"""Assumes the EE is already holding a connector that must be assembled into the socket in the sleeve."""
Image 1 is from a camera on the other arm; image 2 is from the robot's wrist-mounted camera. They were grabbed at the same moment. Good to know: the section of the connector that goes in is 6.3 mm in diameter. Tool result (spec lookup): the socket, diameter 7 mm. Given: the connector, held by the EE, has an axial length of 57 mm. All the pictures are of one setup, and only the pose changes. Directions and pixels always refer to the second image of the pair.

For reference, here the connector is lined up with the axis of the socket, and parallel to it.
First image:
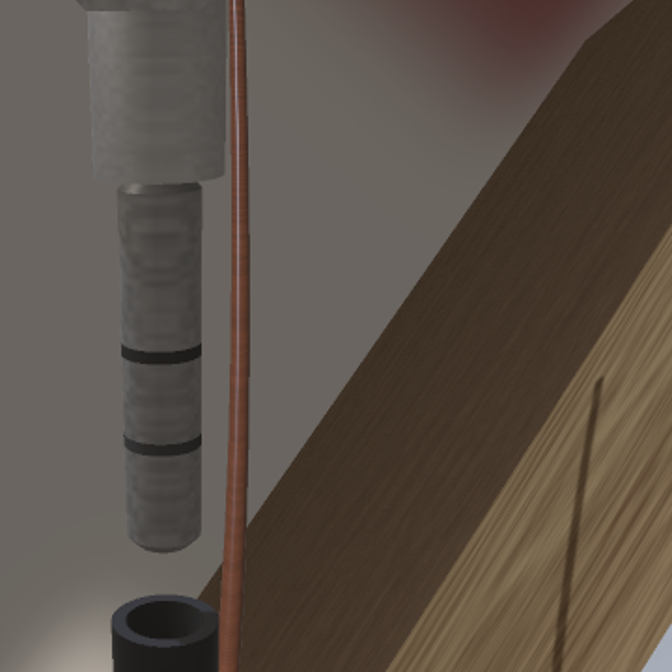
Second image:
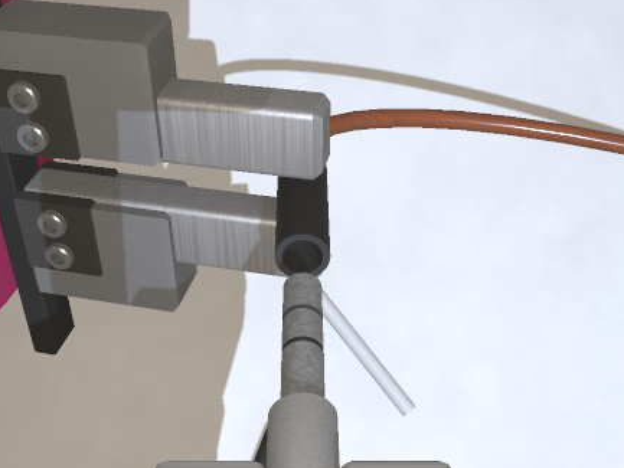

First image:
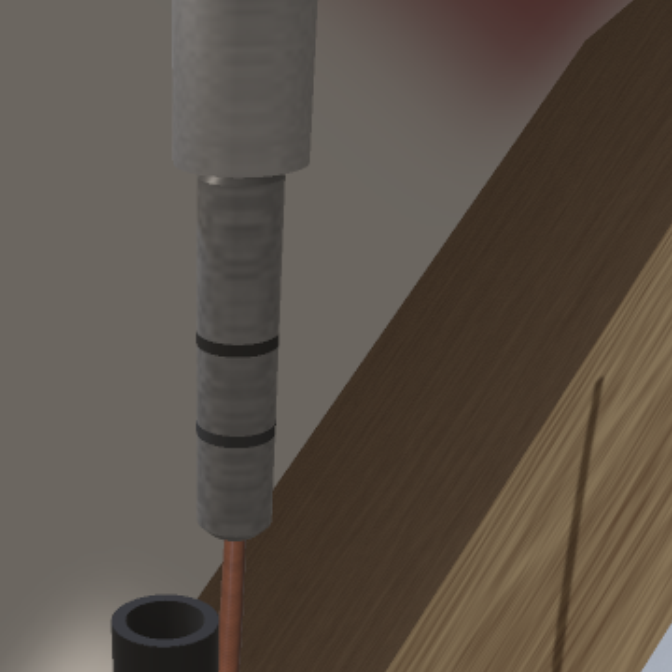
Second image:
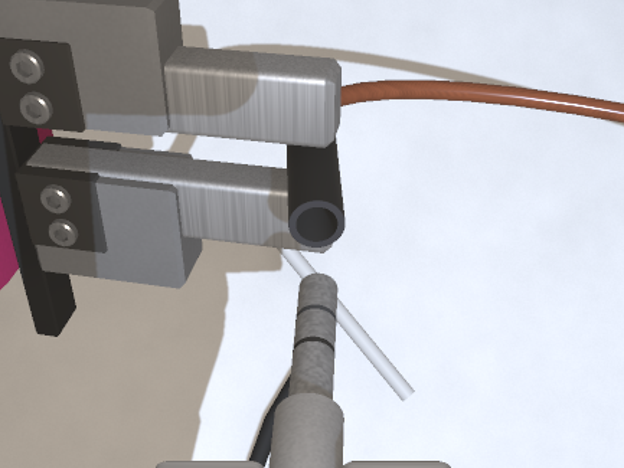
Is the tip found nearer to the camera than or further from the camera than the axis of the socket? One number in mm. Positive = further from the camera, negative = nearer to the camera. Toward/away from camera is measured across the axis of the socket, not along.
6

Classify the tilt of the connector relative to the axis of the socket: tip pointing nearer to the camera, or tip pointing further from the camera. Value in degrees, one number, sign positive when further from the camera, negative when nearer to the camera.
0.4
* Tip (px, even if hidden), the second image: (318, 284)
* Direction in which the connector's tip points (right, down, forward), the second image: [0.07, -0.65, 0.76]
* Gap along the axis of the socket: 9 mm

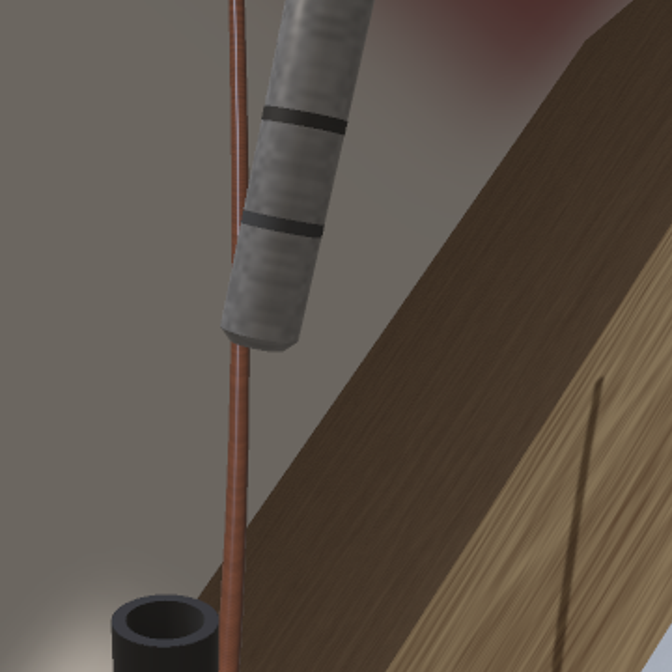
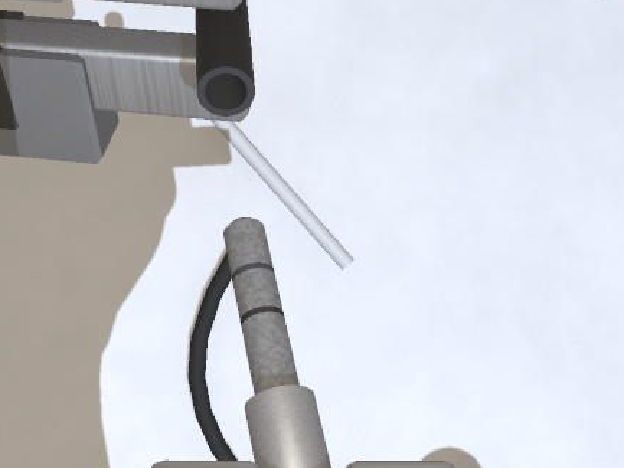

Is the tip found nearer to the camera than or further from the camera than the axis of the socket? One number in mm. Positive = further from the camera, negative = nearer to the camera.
8

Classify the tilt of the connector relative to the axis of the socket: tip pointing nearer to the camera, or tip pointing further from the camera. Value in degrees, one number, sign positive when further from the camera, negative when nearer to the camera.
-11.2
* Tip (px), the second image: (242, 226)
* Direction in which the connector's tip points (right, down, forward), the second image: [-0.19, -0.85, 0.49]
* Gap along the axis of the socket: 24 mm
